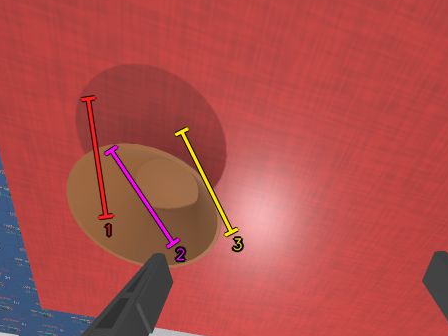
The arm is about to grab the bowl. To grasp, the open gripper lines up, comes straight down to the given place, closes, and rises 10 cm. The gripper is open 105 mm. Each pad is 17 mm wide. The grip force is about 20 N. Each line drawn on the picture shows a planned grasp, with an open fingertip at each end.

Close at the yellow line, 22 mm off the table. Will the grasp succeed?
No.
